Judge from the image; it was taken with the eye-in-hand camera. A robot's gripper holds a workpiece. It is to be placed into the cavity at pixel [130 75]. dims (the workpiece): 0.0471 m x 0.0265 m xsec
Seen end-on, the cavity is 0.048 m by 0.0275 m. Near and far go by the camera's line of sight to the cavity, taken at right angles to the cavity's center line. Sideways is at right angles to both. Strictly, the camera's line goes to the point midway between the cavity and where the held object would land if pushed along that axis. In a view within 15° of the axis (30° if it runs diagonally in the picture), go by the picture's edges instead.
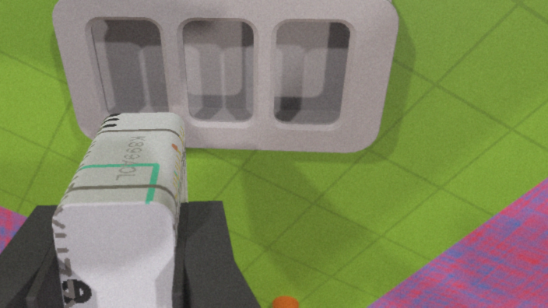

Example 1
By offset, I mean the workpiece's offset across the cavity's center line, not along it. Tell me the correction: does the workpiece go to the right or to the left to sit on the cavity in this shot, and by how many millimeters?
To the left, 18.7 millimeters

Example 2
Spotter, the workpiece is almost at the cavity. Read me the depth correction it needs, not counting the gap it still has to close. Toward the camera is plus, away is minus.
+2.9 mm

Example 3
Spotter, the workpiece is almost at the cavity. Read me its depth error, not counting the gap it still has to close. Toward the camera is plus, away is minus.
-2.9 mm

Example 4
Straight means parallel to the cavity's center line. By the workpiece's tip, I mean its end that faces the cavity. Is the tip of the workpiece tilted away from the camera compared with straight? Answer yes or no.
yes

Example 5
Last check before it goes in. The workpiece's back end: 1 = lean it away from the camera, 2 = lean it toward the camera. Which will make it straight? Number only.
1

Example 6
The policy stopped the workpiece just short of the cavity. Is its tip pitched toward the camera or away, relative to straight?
Its tip is pitched away from the camera.
